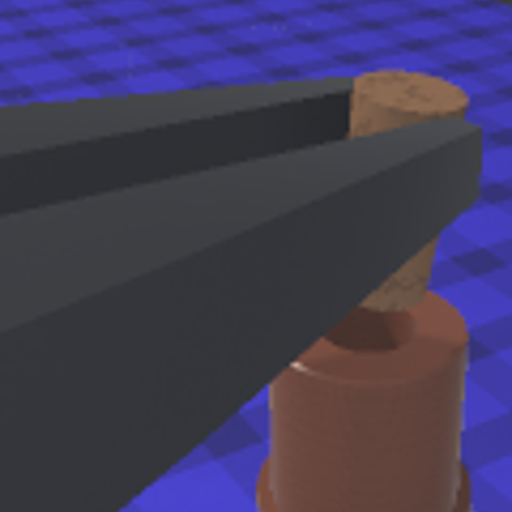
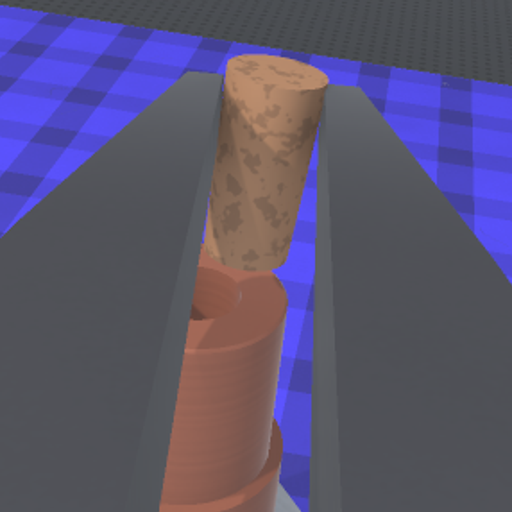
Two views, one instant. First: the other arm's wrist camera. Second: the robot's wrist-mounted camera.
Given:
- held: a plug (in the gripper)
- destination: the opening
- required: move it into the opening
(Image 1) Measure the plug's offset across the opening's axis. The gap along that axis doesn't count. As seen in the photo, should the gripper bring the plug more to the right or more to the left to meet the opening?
It should bring it more to the left.
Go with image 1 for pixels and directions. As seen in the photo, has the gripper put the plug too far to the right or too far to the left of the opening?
It has put it too far to the right.
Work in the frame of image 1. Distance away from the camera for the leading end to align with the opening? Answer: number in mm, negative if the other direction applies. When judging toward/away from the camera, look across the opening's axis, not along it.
7
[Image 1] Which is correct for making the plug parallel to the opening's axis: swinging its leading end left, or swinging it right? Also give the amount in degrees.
6° right
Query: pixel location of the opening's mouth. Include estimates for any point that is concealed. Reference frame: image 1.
x=368, y=325
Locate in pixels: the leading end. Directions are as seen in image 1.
x=379, y=287
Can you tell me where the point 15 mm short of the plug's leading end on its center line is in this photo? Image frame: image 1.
x=398, y=169
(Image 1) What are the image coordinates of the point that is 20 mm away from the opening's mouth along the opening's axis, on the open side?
x=372, y=181
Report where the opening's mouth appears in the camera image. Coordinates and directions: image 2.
x=195, y=292
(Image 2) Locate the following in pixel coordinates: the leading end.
x=245, y=250
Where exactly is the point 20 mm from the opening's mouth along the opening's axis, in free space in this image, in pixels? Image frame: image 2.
x=206, y=160
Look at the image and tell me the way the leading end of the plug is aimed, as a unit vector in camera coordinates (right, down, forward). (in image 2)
[-0.18, 0.93, 0.32]
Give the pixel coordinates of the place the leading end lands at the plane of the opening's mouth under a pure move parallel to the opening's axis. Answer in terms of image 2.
x=238, y=313
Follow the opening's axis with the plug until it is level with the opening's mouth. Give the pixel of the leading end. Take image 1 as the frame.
x=377, y=357
